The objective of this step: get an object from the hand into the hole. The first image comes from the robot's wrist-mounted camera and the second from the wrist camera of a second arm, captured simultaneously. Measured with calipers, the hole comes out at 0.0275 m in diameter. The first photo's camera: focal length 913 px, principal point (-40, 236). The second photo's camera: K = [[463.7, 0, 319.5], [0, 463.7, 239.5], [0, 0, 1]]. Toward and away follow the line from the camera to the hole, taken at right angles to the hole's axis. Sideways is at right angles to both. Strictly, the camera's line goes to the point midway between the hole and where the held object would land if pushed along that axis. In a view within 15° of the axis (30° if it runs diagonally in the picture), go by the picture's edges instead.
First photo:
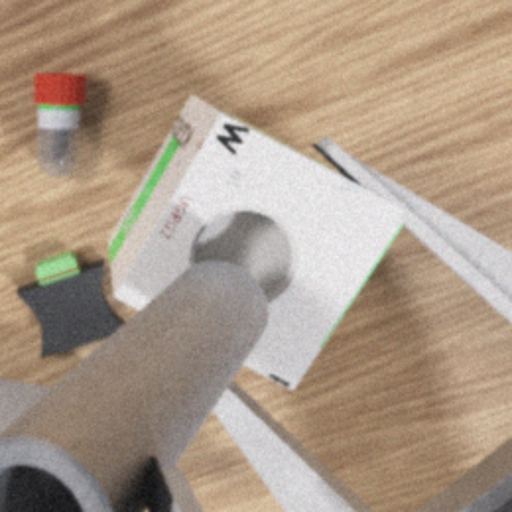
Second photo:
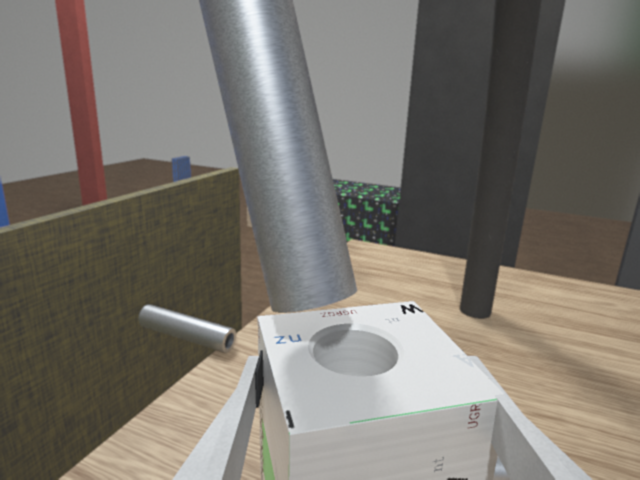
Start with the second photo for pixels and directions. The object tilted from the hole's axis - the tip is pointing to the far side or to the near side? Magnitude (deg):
Near side, 15°
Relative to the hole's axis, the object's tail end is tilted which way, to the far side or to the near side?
Far side
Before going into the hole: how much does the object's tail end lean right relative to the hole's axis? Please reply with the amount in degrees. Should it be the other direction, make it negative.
-15
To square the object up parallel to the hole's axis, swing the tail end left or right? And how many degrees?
Right, 15°
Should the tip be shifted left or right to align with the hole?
Right
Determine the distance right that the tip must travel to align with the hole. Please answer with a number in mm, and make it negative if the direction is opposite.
14
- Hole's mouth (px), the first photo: (243, 258)
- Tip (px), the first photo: (217, 308)
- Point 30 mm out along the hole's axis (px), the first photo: (263, 287)
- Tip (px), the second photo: (314, 299)
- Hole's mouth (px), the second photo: (355, 347)
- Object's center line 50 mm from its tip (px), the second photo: (278, 139)
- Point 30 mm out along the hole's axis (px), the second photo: (361, 260)
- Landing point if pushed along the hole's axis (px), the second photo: (313, 346)
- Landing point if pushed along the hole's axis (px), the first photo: (209, 291)
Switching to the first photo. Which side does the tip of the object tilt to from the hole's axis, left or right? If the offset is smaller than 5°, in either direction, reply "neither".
Right
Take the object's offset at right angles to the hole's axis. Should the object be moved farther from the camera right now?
No
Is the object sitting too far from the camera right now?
Yes
